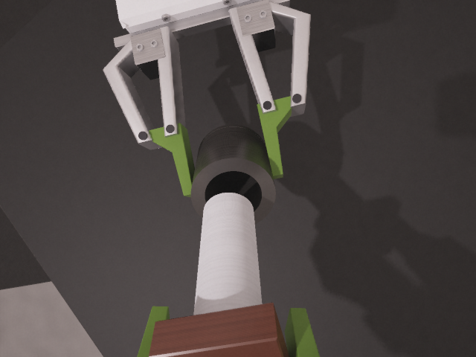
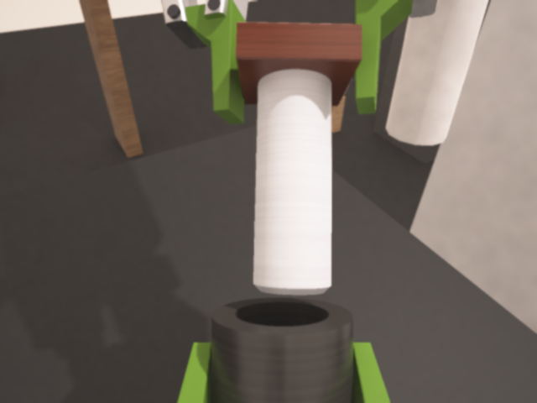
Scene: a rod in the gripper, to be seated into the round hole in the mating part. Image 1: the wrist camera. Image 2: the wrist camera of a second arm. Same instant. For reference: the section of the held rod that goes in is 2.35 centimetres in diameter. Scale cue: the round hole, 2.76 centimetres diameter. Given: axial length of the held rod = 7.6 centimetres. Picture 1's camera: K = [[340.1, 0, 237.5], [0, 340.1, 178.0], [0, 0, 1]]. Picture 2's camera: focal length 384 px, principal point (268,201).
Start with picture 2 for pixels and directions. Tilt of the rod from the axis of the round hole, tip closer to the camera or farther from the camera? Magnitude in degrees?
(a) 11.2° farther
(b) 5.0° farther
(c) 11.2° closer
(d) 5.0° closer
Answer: d
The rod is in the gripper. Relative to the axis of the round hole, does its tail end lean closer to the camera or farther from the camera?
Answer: farther
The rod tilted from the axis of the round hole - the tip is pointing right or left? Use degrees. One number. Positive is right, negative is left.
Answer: -0.9
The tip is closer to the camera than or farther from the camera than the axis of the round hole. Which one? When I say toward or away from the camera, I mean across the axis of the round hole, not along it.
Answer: farther
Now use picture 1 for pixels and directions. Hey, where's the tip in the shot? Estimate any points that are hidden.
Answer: (228,209)
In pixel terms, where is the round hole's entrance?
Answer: (233,196)
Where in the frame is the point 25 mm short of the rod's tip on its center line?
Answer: (228,248)
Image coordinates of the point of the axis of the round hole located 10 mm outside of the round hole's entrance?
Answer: (233,208)
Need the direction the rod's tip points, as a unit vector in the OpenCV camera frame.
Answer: [-0.02, -0.58, 0.82]
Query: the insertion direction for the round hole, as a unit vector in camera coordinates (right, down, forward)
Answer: [-0.02, -0.50, 0.87]
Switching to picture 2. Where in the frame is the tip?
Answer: (291,290)
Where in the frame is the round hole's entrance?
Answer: (281,312)
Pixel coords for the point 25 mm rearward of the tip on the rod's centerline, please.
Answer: (292,209)
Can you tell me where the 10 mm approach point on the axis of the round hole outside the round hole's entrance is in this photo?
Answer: (281,278)
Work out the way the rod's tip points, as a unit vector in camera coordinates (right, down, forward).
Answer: [-0.02, 0.99, -0.12]
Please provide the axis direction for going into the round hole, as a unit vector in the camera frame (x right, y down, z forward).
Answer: [0.00, 1.00, -0.03]
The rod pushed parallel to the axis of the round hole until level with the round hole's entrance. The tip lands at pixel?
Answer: (291,310)
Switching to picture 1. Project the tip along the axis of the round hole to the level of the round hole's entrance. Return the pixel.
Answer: (228,202)
